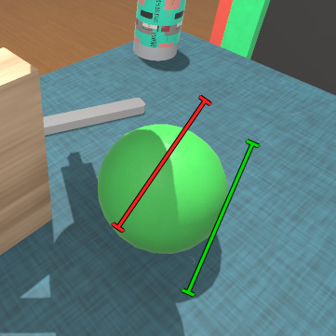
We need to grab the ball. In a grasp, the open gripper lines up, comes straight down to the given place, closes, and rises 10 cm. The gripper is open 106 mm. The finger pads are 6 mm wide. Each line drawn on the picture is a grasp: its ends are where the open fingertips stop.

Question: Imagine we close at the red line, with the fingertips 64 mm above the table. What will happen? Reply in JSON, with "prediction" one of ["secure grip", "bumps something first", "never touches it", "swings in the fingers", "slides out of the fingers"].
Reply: {"prediction": "slides out of the fingers"}
